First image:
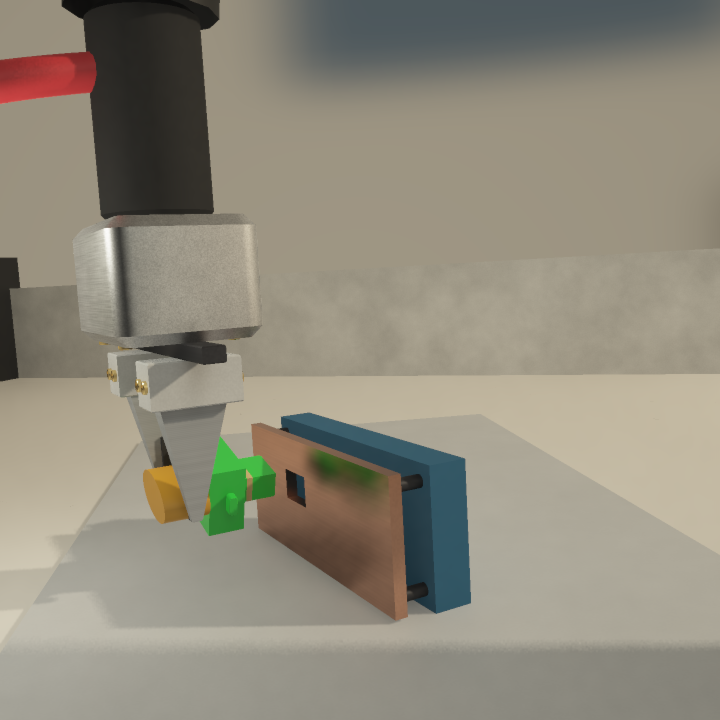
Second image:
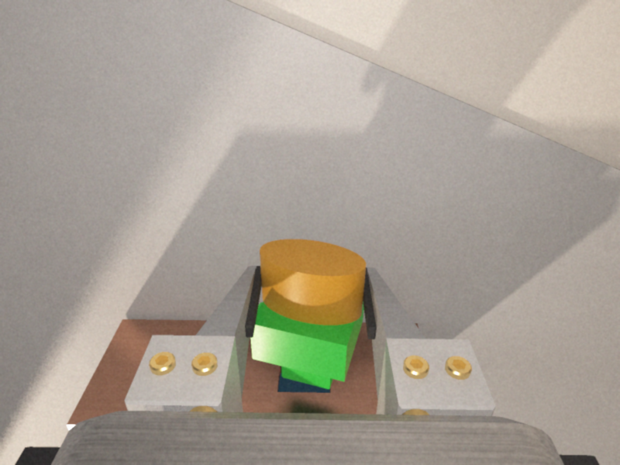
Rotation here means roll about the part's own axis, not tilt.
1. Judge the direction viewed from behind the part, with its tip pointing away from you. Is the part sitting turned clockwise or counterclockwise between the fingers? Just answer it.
clockwise
